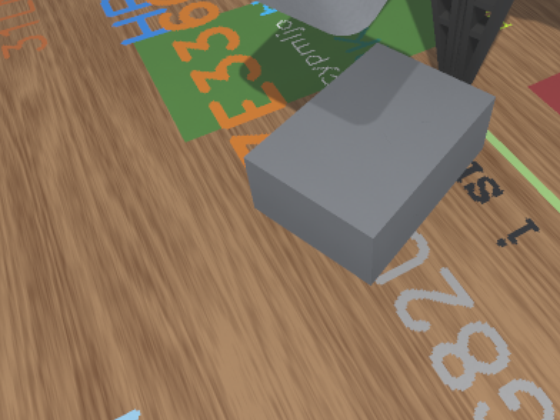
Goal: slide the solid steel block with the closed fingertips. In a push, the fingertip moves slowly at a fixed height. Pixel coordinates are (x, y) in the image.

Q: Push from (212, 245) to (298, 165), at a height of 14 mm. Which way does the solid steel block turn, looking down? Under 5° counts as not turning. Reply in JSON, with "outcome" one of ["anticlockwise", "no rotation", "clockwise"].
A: {"outcome": "clockwise"}
